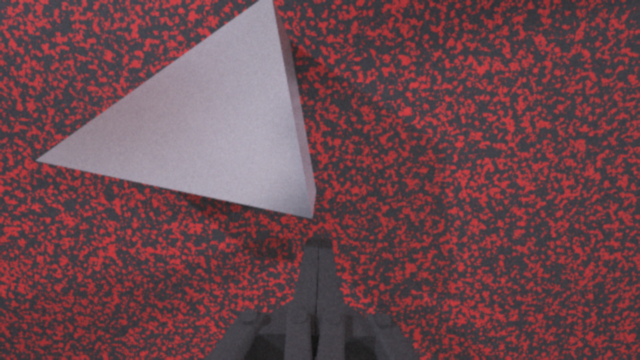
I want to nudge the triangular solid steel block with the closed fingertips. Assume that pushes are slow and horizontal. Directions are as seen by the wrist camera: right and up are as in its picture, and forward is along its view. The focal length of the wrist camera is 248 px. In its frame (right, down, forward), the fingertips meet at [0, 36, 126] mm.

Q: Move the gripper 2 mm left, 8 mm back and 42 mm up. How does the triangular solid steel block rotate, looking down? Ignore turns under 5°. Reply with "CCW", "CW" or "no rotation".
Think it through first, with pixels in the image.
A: The push goes from [319, 251] to [314, 167].
In the image, it goes mostly up.
The center of mass is at [227, 130]. Projected to the push's height, it's at [233, 130].
The push's line passes right of the center of mass.
Pushing up, right of the center of mass, turns it counterclockwise.
Answer: CCW

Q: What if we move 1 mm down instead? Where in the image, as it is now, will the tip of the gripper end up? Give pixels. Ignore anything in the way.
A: [318, 253]

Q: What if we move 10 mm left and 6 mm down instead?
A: [300, 262]
